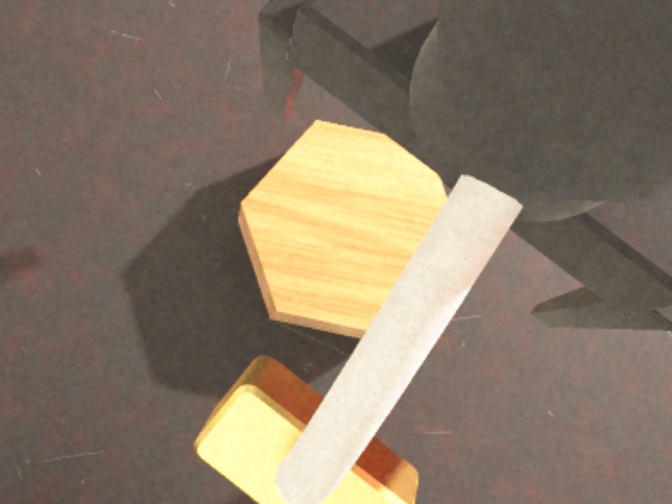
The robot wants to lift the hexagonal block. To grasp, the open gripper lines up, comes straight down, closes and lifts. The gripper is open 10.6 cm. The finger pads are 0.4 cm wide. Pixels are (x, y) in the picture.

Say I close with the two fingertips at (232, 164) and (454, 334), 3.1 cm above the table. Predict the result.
It's held firmly, and lifts cleanly.
